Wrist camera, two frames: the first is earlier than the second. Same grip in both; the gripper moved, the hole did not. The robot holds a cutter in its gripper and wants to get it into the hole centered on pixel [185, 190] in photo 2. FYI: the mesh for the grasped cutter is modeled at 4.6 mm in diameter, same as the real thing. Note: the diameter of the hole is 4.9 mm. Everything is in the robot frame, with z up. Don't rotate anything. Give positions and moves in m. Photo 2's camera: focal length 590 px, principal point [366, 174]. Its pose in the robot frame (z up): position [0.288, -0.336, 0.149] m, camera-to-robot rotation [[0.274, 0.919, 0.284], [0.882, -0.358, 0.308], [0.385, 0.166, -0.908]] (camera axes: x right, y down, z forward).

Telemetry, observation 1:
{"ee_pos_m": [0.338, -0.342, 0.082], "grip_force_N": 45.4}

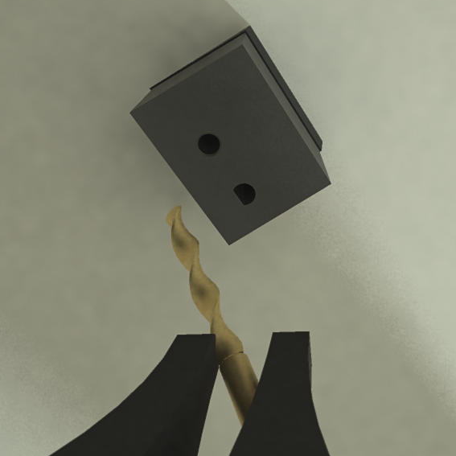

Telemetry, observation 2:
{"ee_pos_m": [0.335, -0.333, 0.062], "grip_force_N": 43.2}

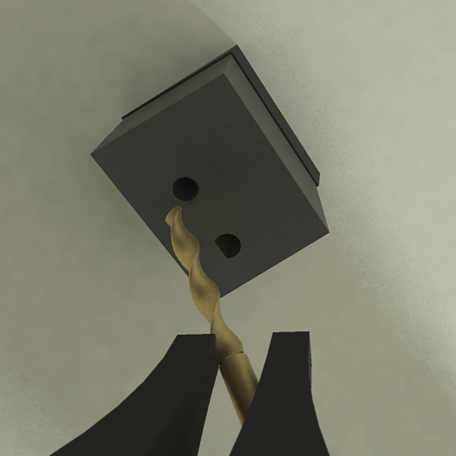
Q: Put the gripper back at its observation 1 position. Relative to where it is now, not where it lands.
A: [0.003, -0.009, 0.020]
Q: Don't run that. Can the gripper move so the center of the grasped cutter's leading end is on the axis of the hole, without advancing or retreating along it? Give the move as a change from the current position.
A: [-0.003, 0.003, 0.001]
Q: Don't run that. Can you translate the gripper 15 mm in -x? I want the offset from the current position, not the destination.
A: [-0.015, 0.000, 0.000]
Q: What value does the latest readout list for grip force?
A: 43.2 N
